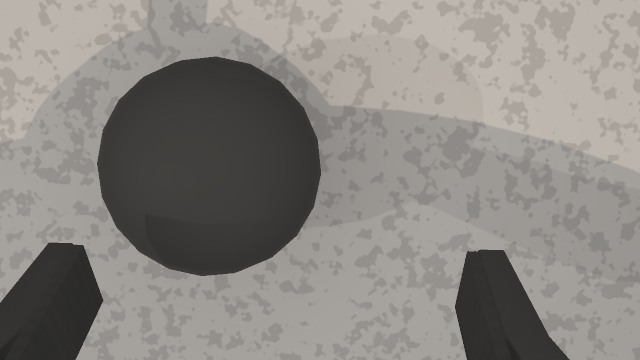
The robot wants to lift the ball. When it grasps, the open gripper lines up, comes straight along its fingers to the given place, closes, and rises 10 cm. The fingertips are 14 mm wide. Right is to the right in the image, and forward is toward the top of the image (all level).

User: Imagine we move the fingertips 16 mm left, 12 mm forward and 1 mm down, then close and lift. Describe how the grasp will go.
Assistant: The fingers miss it, and close on air.

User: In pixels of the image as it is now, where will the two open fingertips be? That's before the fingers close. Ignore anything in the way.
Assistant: (4, 204) and (367, 209)

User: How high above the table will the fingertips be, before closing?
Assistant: 54 mm

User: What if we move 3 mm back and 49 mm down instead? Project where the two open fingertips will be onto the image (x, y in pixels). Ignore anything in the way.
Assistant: (176, 233) and (416, 236)
